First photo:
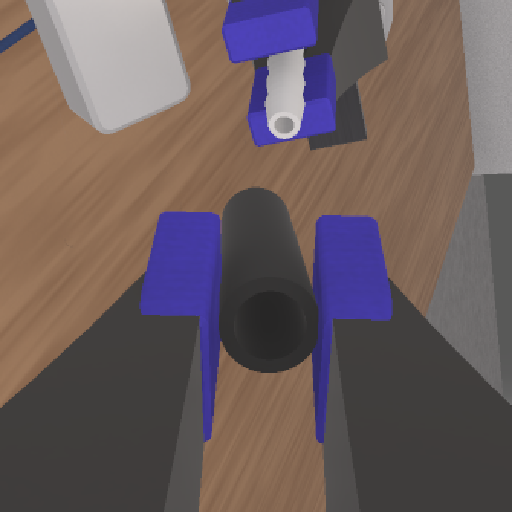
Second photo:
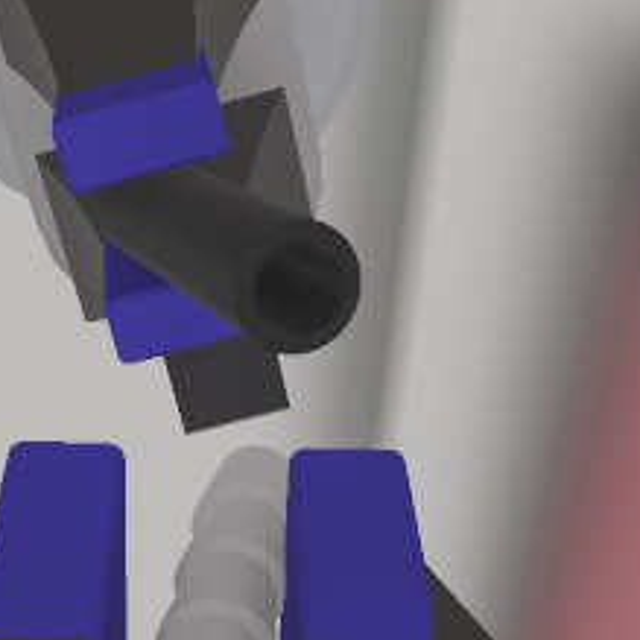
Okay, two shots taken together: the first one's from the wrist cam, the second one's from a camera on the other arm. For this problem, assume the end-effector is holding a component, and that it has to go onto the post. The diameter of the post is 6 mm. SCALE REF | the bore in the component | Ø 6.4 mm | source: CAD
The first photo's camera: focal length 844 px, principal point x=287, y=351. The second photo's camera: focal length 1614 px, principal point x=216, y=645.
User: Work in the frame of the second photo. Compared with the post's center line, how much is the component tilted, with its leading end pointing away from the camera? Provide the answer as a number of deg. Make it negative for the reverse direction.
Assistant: -16
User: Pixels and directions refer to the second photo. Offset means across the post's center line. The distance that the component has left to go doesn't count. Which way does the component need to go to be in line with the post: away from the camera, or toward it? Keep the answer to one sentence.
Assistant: It needs to go away from the camera.
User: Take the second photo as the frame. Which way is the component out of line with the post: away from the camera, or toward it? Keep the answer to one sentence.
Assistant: It is out of line toward the camera.
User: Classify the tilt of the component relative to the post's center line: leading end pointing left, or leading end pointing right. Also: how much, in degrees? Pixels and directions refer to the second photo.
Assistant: right, 22°
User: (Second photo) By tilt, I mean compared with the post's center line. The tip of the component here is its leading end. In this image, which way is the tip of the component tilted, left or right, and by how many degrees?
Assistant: Right, 22 degrees
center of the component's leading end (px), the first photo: x=255, y=220
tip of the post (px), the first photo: x=284, y=125
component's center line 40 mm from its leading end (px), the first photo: x=269, y=322
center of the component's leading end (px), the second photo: x=299, y=288
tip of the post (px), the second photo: x=257, y=481
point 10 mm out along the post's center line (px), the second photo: x=276, y=405
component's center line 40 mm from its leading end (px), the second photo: x=144, y=202
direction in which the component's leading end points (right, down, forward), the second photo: [0.30, 0.38, -0.87]
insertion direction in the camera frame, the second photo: [-0.14, 0.56, -0.82]
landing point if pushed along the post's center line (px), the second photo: x=265, y=425
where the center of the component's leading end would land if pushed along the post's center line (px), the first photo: x=261, y=131
